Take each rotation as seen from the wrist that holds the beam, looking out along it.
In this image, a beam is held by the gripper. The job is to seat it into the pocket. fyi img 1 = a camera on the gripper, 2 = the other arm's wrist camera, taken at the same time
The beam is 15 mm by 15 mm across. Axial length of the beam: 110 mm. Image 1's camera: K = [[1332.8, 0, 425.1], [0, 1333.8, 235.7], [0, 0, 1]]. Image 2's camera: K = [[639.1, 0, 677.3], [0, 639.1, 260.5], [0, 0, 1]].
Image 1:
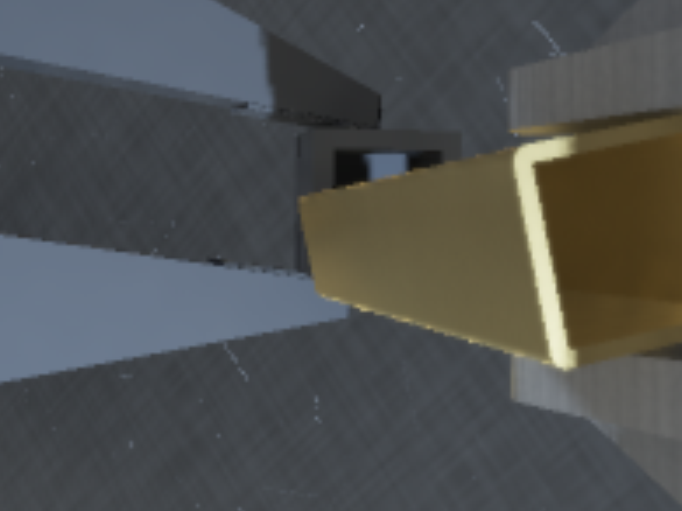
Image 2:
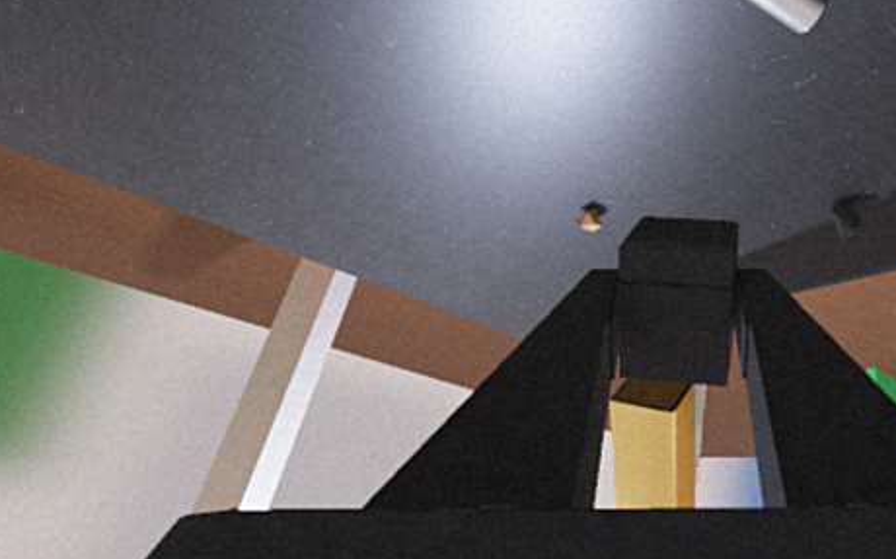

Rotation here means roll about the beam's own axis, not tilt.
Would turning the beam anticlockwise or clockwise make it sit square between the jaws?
Clockwise

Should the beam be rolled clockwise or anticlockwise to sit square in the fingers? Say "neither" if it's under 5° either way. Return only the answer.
Clockwise

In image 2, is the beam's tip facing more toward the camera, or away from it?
Toward
